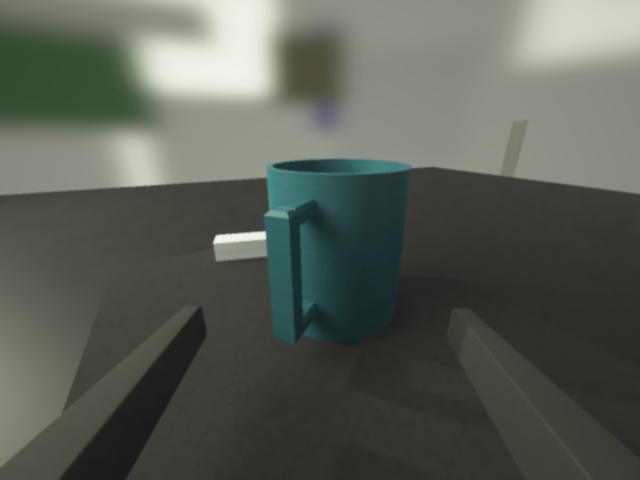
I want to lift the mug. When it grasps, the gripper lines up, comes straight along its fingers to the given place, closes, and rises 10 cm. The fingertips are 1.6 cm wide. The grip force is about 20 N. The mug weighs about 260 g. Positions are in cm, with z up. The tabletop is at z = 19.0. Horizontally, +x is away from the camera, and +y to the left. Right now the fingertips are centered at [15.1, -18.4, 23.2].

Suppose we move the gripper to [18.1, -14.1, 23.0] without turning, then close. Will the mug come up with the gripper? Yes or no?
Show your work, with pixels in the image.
Open fingertips: [147, 286] and [342, 288]
Their height above the table: 4.0 cm
Way in: clear.
The fingers overlap it by 1.9 cm from their tips.
Width at the pads: 1.4 cm
Once gripped, the pads press on it head-on.
Weight: about 260 g
Center of mass: [333, 252]
The pads can hold that.
Answer: Yes
